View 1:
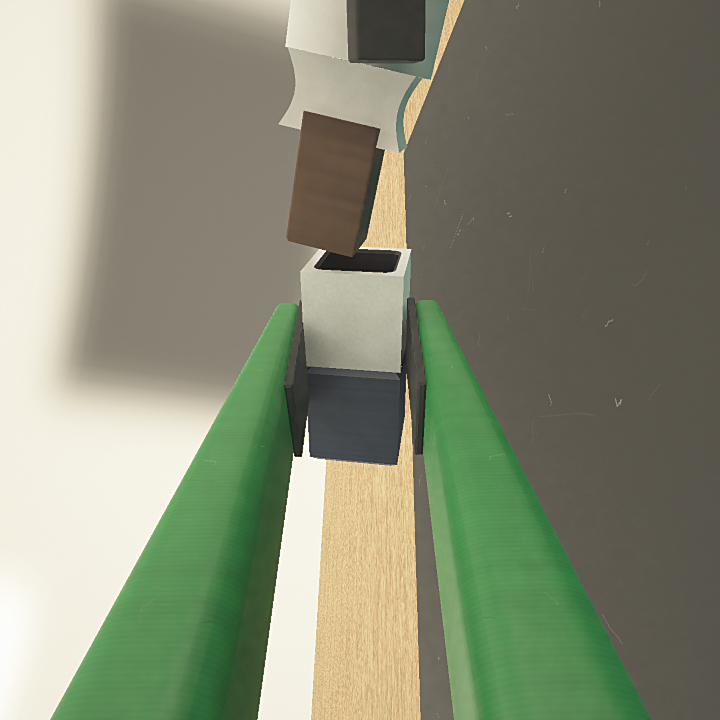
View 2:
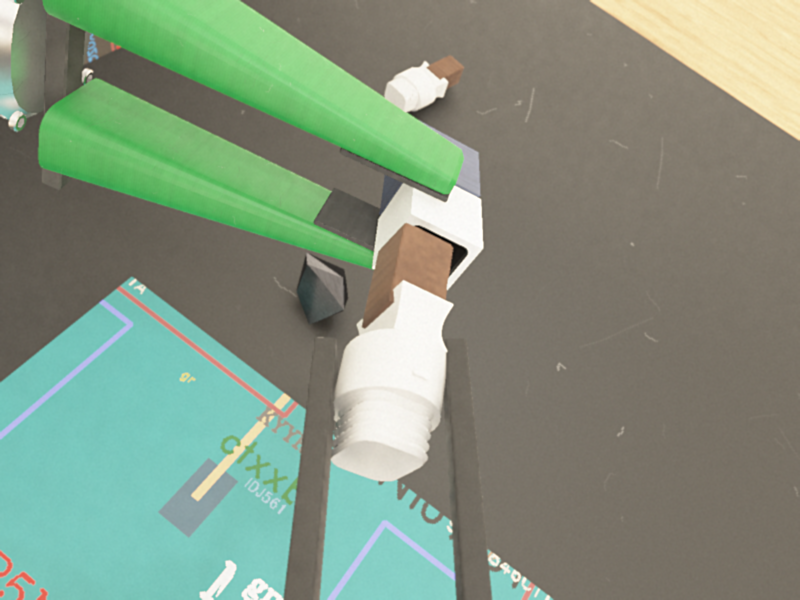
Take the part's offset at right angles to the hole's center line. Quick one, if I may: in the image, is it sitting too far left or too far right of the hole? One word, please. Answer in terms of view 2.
left
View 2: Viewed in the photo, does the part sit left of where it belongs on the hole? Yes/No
Yes
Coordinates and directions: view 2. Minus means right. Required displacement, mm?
-2.8 mm
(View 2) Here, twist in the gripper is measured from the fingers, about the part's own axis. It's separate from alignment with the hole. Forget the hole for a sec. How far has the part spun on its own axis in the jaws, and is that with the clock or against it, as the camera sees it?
29 degrees with the clock
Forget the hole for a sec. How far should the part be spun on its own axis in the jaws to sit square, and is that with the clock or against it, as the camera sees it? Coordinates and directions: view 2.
29 degrees against the clock
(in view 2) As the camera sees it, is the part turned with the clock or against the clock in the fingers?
with
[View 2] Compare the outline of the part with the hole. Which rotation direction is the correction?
Counterclockwise
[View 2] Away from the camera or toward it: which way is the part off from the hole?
toward
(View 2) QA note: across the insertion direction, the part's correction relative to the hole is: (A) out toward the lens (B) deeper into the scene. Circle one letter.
B
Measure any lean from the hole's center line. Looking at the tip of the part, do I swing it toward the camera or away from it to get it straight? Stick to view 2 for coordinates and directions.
Away
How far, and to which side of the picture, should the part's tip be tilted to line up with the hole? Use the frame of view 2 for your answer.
5° to the left
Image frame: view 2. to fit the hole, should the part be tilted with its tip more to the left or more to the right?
left
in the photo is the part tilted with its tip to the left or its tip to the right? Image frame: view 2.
right
